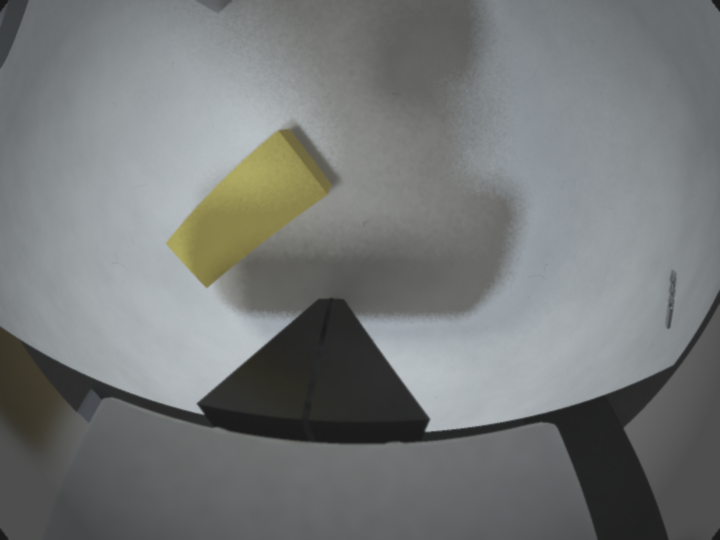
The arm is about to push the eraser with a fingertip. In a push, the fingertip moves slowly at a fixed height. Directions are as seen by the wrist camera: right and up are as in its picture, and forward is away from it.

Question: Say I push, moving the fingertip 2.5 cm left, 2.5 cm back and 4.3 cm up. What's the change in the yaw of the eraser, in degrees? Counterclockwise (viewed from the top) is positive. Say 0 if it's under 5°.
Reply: 42

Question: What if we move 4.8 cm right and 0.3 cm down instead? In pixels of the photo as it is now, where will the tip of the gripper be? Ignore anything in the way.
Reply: (450, 317)

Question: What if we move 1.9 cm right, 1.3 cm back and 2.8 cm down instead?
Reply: (382, 390)
